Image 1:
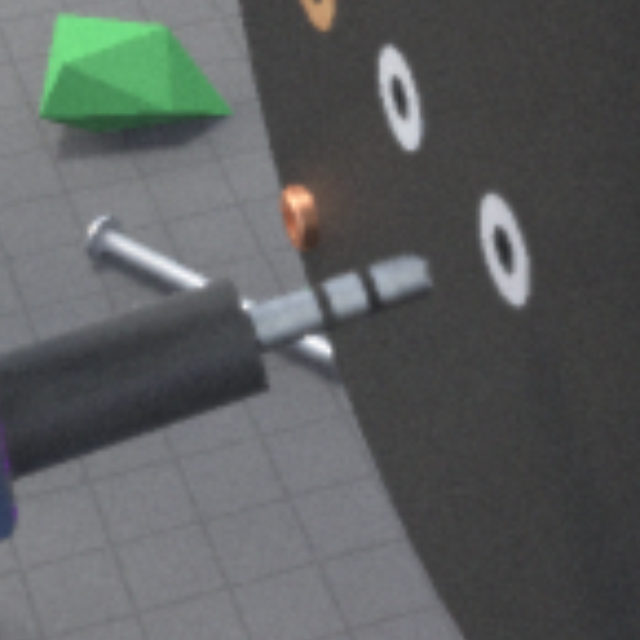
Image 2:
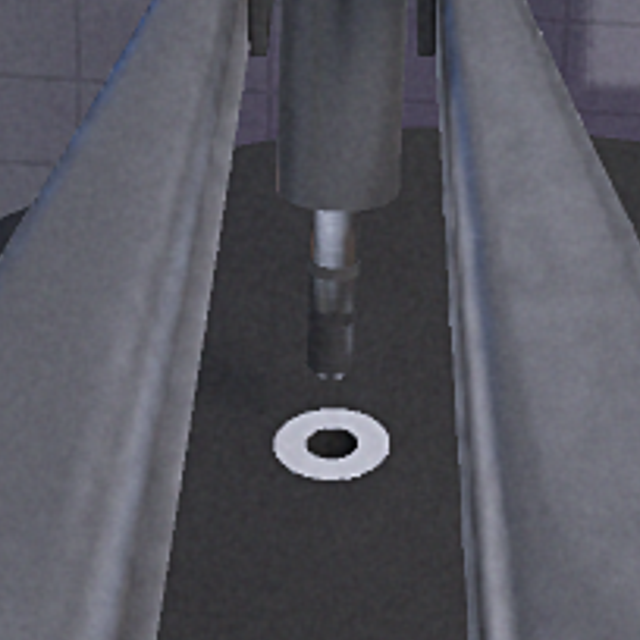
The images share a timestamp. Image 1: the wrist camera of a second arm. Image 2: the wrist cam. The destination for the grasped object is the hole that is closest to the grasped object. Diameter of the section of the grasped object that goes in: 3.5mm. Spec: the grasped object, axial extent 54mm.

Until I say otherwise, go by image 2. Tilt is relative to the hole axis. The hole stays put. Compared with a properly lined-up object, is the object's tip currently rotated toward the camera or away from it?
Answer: The tip is rotated 6.5° toward the camera.

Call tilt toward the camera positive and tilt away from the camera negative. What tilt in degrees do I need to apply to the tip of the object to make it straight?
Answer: -6.5°

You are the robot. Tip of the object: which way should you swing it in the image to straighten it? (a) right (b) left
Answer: a

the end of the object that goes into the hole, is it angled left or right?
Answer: left
